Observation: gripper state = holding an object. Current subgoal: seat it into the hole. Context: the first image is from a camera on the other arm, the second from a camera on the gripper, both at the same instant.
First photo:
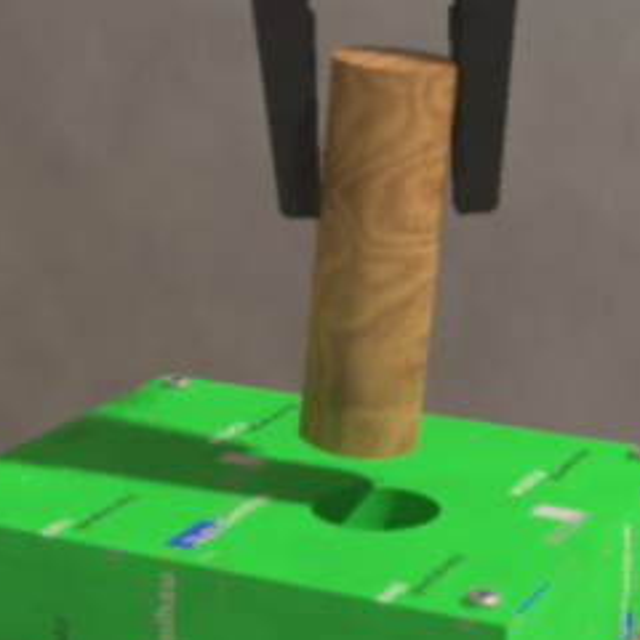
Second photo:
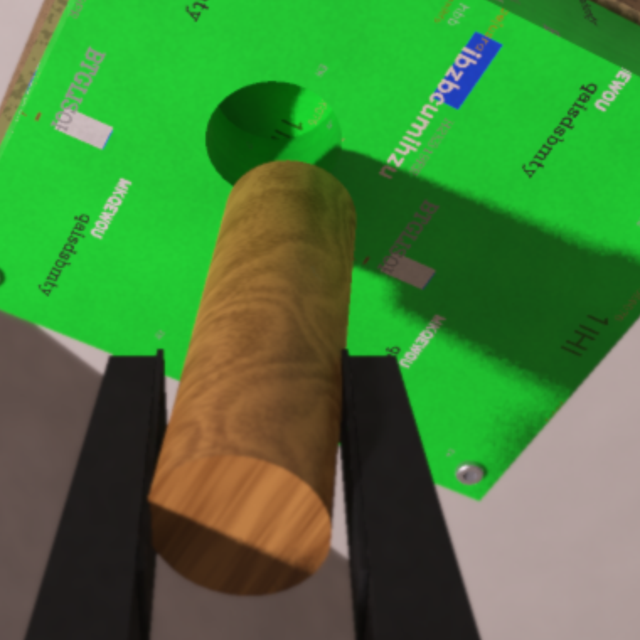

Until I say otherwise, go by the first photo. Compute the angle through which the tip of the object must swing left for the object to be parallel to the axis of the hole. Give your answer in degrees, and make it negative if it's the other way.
-4.8

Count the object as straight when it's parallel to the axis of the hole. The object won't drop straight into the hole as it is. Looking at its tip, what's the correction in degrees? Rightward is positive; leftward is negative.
+4.8°

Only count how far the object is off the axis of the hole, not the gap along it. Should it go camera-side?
Yes.

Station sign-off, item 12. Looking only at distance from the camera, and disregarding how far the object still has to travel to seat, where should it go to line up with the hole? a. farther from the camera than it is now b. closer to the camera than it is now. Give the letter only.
b

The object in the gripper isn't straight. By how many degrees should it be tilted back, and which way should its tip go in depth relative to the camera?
3.6°, tip toward the camera
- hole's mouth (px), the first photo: [375, 508]
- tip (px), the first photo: [357, 436]
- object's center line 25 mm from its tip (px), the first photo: [373, 278]
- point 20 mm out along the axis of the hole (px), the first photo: [377, 378]
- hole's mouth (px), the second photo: [273, 141]
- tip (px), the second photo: [290, 218]
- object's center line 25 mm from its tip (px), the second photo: [272, 324]
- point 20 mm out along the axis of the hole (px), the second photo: [270, 222]
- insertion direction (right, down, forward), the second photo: [0.03, -0.51, 0.86]
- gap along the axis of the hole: 8.9 mm
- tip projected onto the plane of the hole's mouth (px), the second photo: [290, 183]
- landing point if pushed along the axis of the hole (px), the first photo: [357, 492]
